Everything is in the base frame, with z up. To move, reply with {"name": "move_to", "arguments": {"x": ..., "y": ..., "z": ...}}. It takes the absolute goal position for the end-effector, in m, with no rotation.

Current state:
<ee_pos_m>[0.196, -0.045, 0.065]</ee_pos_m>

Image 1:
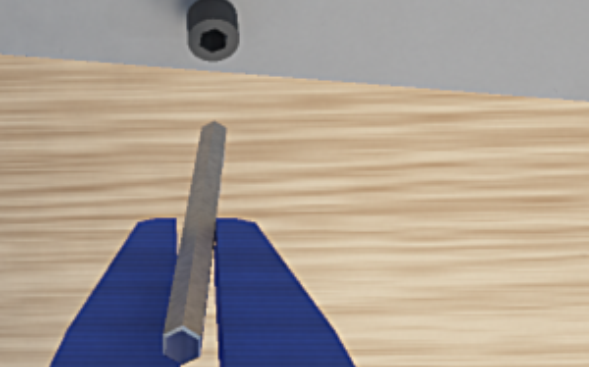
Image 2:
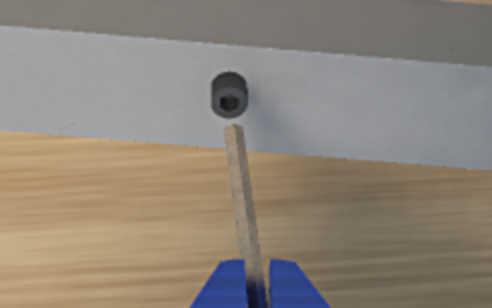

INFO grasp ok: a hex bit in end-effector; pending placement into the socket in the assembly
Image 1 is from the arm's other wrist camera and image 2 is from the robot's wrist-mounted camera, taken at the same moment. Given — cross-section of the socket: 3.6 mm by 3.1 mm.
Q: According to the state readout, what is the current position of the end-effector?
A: [0.196, -0.045, 0.065]

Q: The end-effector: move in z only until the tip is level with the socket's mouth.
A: {"name": "move_to", "arguments": {"x": 0.196, "y": -0.045, "z": 0.052}}

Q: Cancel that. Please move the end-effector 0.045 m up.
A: {"name": "move_to", "arguments": {"x": 0.196, "y": -0.045, "z": 0.110}}
